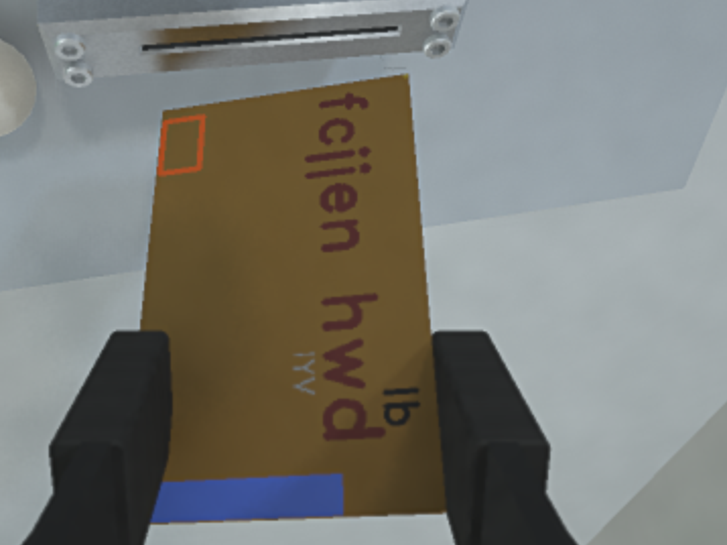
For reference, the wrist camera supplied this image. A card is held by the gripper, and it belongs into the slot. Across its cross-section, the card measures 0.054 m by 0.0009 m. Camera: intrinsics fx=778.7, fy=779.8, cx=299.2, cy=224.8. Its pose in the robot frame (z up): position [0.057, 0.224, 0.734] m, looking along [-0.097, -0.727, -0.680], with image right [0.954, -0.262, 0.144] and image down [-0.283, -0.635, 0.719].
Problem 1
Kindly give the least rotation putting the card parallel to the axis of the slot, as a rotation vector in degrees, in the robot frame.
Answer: [1, 8, 2]

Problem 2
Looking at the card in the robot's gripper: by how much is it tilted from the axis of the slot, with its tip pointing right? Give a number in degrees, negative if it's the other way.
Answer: 8.0

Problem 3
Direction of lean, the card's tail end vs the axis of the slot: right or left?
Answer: Left

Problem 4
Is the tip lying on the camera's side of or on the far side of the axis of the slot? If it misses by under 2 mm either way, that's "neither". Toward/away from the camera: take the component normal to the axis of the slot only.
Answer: Far side

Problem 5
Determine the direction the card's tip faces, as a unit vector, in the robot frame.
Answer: [0.20, 0.20, -0.96]

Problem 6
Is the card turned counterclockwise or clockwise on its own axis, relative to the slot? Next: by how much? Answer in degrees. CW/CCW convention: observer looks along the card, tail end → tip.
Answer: Counterclockwise, 15.8°

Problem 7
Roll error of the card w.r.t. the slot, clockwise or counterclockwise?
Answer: Counterclockwise

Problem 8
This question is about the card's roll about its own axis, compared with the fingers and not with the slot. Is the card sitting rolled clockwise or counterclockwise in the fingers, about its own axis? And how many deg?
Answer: Counterclockwise, 13.4°

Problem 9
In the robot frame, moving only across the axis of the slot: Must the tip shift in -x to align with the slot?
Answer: No
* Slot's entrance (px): x=272, y=40
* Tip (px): x=282, y=93
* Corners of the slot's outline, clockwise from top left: x=144, y=47, x=395, y=28, x=394, y=33, x=146, y=52
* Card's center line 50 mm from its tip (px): x=279, y=310
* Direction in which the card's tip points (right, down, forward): [0.00, -0.87, 0.49]
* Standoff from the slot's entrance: 9.2 mm
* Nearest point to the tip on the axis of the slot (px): x=277, y=73
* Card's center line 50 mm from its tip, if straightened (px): x=317, y=307
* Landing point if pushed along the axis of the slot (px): x=276, y=60
